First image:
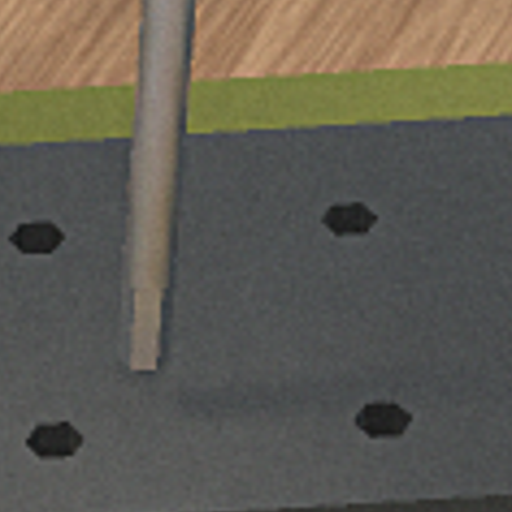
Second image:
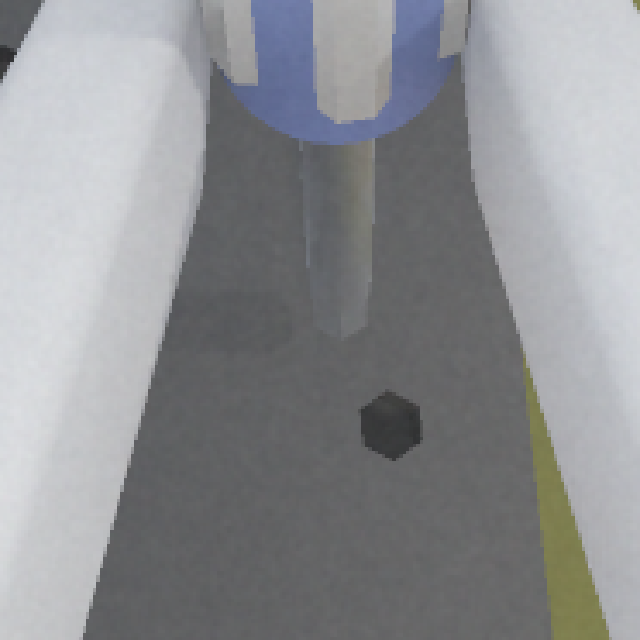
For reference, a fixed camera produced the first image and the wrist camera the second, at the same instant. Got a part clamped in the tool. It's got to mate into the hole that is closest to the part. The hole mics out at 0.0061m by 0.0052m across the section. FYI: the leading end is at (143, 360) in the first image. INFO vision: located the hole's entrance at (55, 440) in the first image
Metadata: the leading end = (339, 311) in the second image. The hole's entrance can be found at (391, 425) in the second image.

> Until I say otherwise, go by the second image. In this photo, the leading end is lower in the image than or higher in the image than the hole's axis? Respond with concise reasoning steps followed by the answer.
Leading end at (339, 311), hole at (391, 425)
Gap along the axis ≈ 6.0 mm
Pushed straight in, it lands at (332, 322)
Its miss has a component of 102.6 px up in the image
Scale that way ≈ 11.66 px/mm
Offset = 102.6 / 11.66 = 8.8 mm
Answer: Higher
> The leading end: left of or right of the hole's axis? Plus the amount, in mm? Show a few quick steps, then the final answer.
Leading end at (339, 311), hole at (391, 425)
Gap along the axis ≈ 6.0 mm
Pushed straight in, it lands at (332, 322)
Its miss has a component of 57.9 px left
Scale that way ≈ 11.34 px/mm
Offset = 57.9 / 11.34 = 5.1 mm
Answer: 5.1 mm left
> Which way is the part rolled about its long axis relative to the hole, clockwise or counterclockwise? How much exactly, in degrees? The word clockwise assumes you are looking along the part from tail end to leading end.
4° clockwise
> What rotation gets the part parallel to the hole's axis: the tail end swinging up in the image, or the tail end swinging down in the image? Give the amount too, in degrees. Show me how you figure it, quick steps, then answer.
Leading end at (339, 311)
50 mm back along its center line: (337, 146)
If it were straight, that would be at (420, 202)
The difference has a component of 55.8 px up in the image
At about 14.44 px/mm, that's 55.8 / 14.44 = 3.9 mm
Its tail end leans asin(3.9 / 50) = 4° that way, so its leading end points down in the image
Answer: 4° down
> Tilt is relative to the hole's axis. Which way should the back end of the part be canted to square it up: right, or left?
It should be canted right.
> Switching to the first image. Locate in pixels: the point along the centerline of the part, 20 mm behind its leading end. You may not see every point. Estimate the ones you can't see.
(155, 190)
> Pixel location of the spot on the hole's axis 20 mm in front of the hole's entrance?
(48, 286)
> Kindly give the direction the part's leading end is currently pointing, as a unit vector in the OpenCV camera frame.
[-0.06, 0.80, 0.60]
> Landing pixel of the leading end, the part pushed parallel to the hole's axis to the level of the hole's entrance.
(144, 405)
